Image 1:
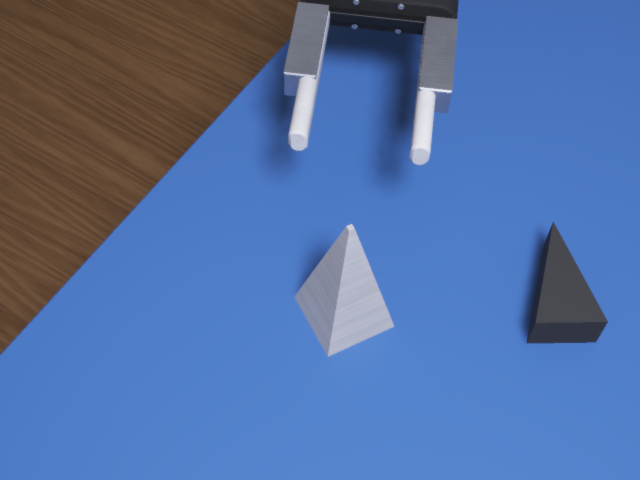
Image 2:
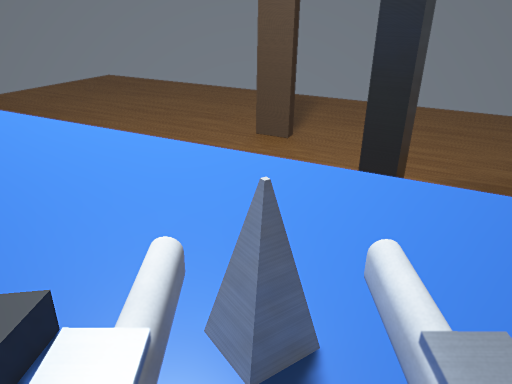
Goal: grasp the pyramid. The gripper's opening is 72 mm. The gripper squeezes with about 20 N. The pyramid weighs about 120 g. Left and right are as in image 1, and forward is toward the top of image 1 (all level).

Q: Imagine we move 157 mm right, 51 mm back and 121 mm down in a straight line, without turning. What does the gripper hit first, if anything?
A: The triangular block
